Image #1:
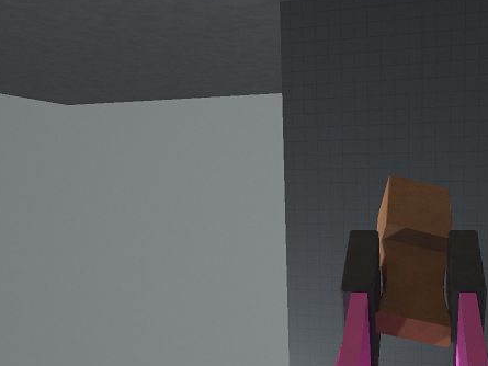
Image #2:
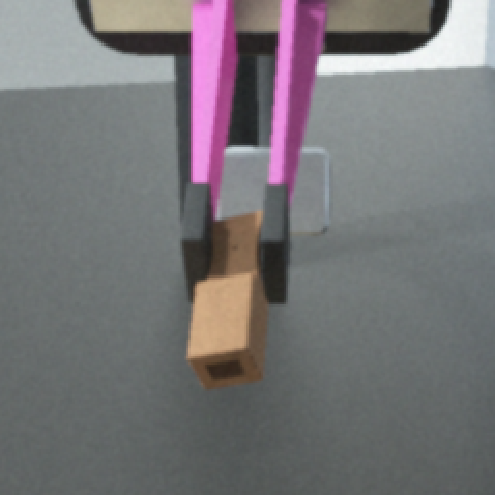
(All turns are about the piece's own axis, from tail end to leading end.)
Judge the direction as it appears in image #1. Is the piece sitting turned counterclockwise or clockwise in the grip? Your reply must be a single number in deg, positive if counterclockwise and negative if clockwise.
-16
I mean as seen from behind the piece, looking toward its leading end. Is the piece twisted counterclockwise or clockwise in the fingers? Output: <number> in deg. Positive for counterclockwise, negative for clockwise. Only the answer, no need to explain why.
-16
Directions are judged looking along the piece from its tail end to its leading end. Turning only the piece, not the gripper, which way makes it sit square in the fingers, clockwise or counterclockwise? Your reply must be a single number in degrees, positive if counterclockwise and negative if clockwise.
+16
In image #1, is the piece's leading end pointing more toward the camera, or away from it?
away
